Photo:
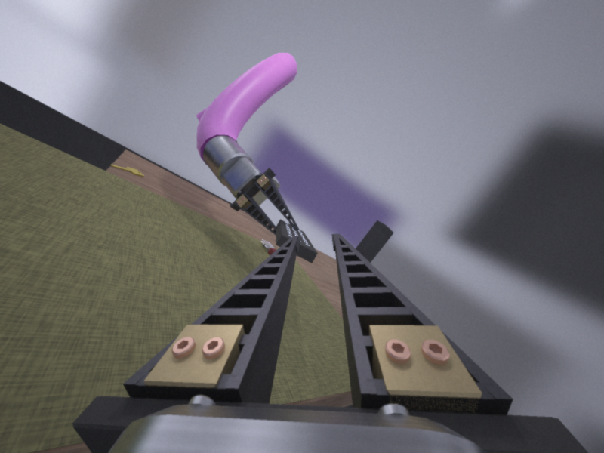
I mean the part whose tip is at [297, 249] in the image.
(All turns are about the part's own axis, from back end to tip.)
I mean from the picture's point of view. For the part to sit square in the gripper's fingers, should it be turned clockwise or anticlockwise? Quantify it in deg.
18° clockwise
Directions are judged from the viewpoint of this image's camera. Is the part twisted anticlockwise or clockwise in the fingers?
Anticlockwise
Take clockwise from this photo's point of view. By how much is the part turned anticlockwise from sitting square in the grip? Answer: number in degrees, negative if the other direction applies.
18
